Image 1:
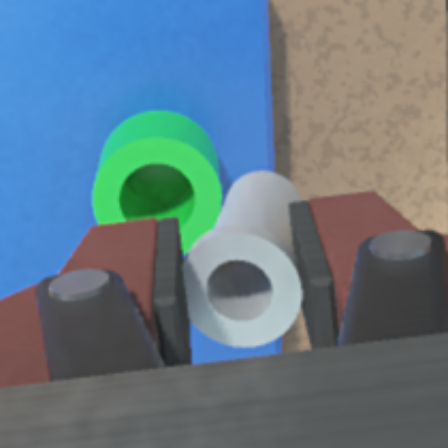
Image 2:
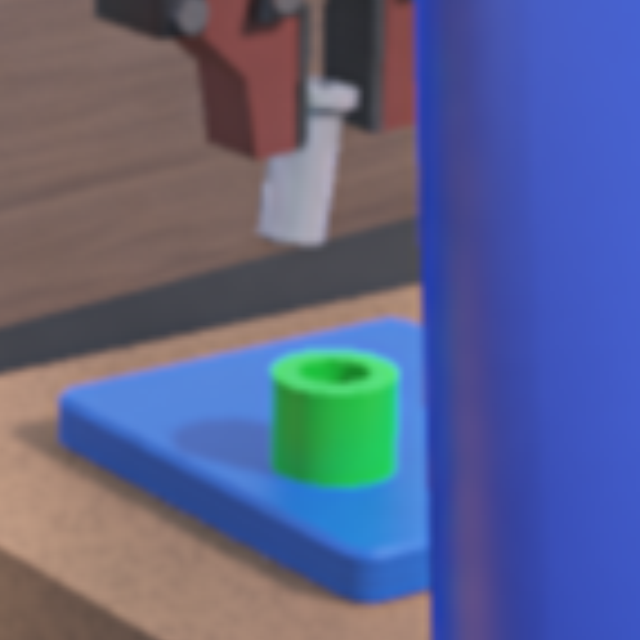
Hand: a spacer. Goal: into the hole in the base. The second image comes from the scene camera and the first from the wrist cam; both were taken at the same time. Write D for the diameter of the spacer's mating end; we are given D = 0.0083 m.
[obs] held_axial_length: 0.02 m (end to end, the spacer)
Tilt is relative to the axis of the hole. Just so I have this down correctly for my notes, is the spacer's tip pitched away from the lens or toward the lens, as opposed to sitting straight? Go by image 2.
Toward

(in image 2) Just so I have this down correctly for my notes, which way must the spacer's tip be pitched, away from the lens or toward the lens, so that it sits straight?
Away

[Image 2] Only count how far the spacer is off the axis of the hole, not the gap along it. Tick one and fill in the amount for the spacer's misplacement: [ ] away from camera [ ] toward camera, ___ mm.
Toward camera, 12.8 mm

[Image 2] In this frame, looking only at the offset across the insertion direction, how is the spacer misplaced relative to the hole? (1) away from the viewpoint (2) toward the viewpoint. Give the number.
2

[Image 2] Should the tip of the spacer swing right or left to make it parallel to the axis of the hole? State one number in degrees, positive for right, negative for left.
7
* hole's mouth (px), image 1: [157, 199]
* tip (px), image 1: [264, 207]
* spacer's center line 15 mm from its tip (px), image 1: [246, 267]
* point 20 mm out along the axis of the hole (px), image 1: [152, 261]
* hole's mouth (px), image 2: [334, 371]
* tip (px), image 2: [290, 235]
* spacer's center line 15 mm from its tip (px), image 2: [307, 120]
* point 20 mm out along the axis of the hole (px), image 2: [337, 226]
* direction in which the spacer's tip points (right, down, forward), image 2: [-0.13, 0.98, 0.12]
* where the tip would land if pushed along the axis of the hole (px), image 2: [288, 403]
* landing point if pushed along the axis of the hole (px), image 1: [251, 145]

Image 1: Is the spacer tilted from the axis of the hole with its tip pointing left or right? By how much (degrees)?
right, 11 deg

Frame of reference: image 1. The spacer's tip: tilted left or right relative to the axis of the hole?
right
